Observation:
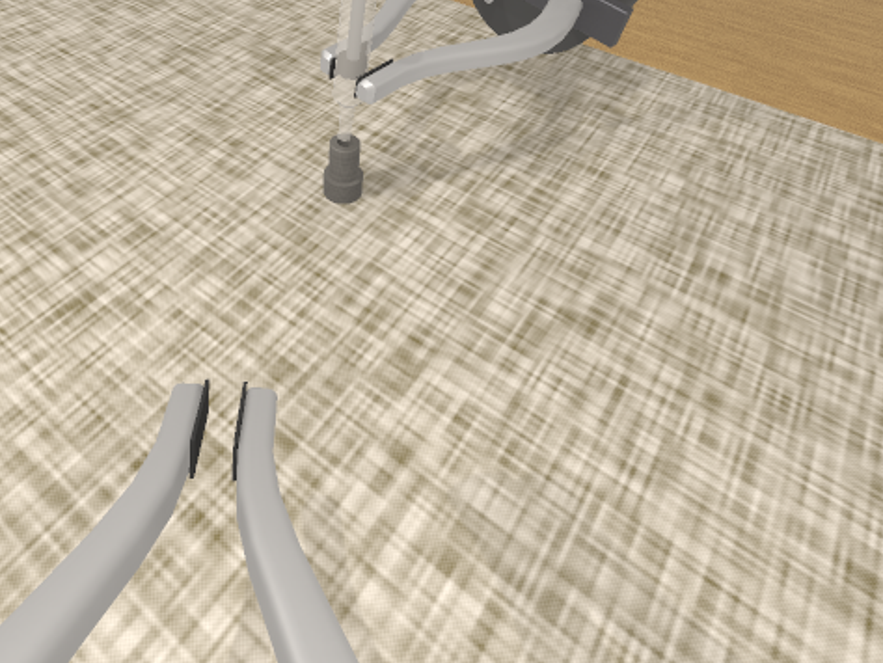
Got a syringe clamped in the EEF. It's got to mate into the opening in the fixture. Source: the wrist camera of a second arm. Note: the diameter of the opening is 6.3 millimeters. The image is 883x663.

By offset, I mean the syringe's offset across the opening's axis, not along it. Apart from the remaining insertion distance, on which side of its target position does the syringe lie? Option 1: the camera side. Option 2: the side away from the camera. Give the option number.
1

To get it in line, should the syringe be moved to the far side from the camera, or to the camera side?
To the far side from the camera, 7 mm.

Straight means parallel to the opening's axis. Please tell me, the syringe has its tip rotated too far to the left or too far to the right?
Too far to the left.
